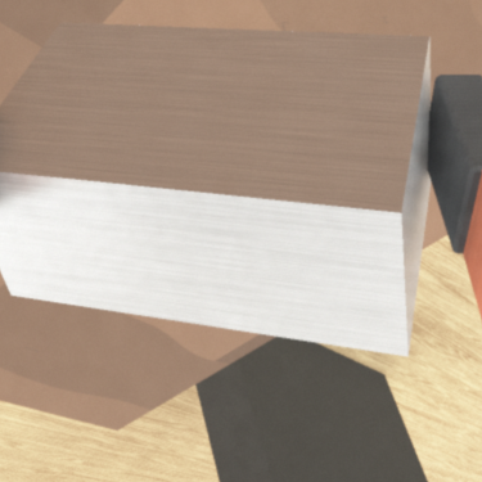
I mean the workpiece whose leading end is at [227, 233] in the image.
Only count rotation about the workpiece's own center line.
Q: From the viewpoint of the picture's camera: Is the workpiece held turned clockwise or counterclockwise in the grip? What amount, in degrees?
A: 17 degrees clockwise
